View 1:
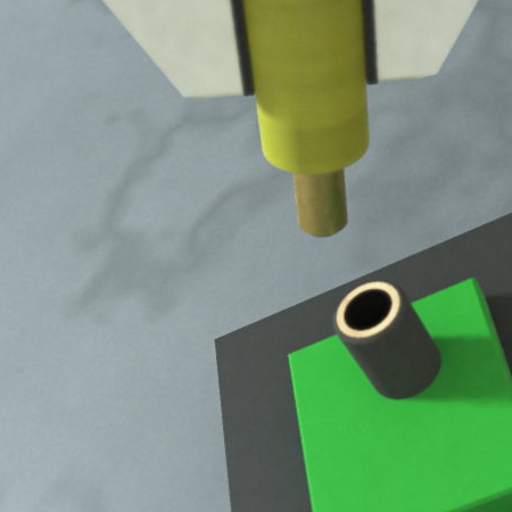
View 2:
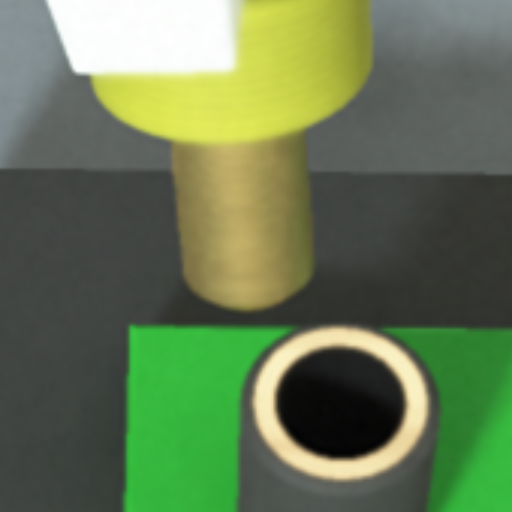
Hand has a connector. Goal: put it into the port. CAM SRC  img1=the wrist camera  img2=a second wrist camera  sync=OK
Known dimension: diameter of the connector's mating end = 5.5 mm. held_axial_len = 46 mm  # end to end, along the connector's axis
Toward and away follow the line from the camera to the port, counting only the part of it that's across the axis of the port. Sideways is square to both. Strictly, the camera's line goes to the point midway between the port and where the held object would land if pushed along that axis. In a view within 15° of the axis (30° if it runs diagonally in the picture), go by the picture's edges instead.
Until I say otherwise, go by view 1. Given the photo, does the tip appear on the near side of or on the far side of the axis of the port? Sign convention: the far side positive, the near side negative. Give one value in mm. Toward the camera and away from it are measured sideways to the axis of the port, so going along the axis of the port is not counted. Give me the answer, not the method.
4.2
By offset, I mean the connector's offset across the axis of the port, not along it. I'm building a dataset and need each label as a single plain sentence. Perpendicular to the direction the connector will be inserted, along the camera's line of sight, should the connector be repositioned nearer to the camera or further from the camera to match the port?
It should be repositioned nearer to the camera.
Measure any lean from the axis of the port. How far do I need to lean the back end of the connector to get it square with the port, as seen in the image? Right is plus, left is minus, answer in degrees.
-21.6°
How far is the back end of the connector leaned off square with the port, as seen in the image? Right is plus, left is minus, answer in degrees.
21.6°
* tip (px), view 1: (323, 226)
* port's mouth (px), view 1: (367, 309)
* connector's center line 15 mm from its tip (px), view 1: (312, 111)
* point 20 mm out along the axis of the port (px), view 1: (292, 194)
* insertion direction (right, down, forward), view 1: [0.40, 0.61, 0.68]
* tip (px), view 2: (250, 281)
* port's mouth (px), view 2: (340, 402)
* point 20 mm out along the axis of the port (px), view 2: (361, 153)
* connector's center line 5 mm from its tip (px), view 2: (242, 185)
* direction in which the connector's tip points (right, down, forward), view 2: [0.06, 0.77, 0.64]
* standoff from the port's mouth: 10.5 mm
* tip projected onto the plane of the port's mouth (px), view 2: (246, 404)
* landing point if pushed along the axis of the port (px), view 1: (360, 284)
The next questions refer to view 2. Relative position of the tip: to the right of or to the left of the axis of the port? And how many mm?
4.2 mm left
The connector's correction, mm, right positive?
4.2 mm
